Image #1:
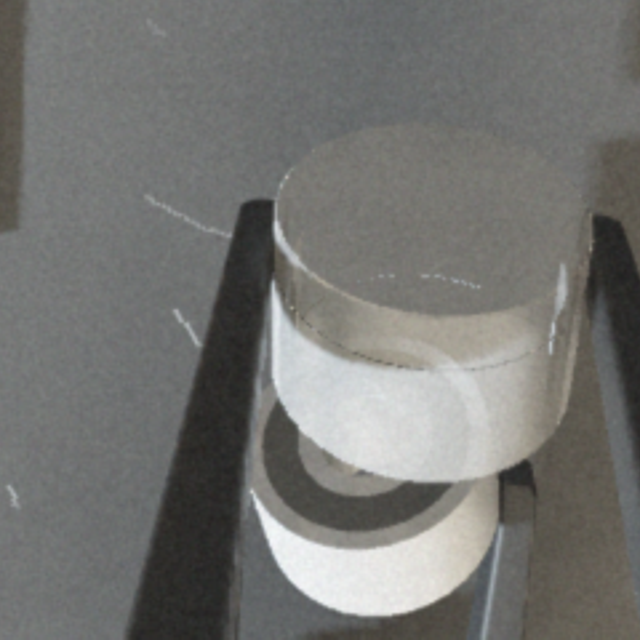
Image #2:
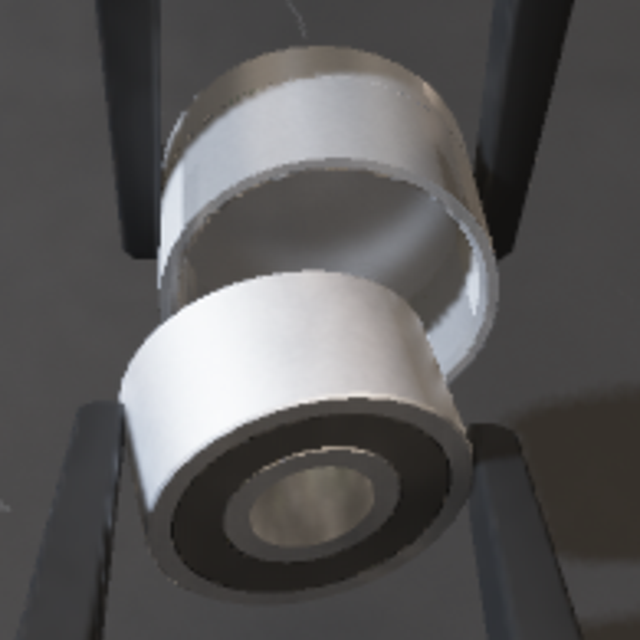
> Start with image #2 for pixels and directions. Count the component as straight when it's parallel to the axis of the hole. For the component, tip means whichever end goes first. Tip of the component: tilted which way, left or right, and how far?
9.6° to the left
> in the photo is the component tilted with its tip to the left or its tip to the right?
left
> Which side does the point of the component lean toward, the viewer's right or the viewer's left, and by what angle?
The viewer's left, 9.6°
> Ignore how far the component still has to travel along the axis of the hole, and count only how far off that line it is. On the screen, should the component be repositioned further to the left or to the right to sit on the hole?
It should be repositioned further to the right.
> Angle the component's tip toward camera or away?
away
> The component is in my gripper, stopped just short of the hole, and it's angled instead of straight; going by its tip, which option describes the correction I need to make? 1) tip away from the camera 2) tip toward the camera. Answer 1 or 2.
1
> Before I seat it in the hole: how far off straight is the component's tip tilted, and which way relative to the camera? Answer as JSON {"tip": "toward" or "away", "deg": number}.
{"tip": "toward", "deg": 10.5}
